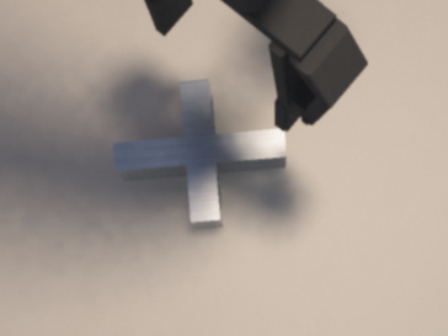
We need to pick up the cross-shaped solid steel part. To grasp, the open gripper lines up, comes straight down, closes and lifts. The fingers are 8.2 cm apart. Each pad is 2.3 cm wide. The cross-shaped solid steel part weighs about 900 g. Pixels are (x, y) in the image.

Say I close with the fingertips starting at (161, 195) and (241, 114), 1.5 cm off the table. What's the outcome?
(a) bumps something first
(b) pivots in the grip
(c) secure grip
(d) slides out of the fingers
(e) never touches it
c
